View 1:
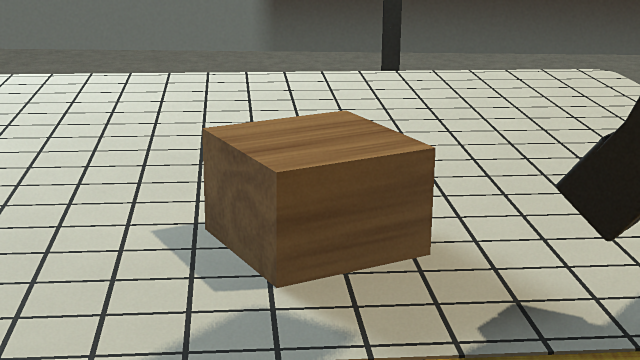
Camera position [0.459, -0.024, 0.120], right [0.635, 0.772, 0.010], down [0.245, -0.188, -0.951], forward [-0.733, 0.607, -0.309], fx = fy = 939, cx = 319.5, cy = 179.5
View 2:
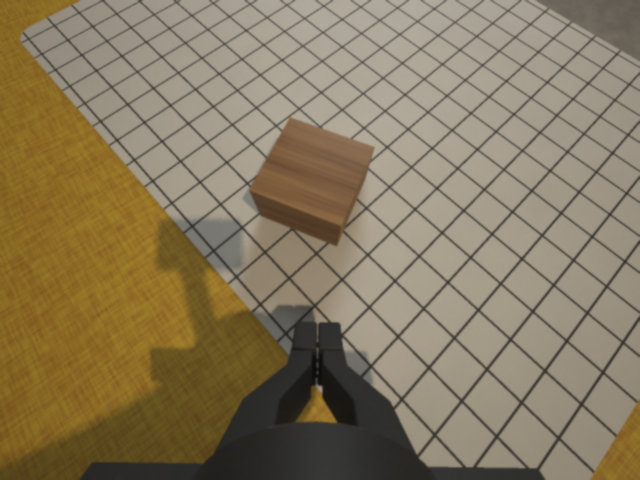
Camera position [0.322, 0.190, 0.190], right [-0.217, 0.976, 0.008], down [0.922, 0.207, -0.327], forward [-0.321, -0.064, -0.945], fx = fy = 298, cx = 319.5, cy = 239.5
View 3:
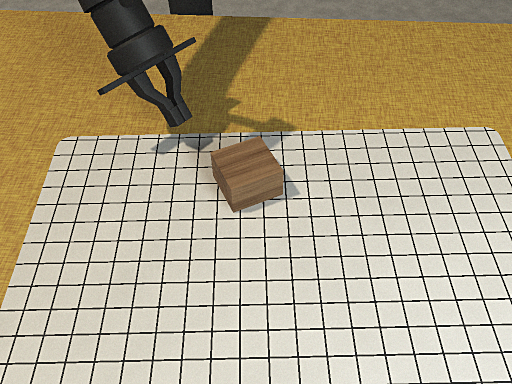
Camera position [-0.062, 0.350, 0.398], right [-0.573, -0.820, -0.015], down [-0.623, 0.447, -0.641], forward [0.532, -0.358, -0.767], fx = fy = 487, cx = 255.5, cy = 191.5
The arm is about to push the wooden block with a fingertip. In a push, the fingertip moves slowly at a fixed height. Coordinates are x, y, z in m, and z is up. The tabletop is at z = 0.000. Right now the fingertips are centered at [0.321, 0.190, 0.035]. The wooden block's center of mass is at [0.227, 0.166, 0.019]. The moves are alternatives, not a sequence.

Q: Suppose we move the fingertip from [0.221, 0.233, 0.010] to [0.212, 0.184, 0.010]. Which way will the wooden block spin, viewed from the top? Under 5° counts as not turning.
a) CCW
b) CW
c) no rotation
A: a

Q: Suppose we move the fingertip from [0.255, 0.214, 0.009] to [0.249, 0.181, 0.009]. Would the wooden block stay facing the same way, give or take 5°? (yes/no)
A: no

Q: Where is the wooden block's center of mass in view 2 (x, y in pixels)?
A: [314, 183]

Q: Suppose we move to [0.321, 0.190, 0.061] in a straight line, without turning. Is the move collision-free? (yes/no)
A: yes

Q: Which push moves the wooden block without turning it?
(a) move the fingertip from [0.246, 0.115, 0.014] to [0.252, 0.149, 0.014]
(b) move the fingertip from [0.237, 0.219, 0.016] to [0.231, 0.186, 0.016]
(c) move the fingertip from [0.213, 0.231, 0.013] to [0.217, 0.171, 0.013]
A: (b)

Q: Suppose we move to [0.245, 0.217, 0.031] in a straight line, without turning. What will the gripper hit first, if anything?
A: Nothing

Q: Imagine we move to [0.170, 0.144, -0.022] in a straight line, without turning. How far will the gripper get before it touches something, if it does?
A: About 0.058 m
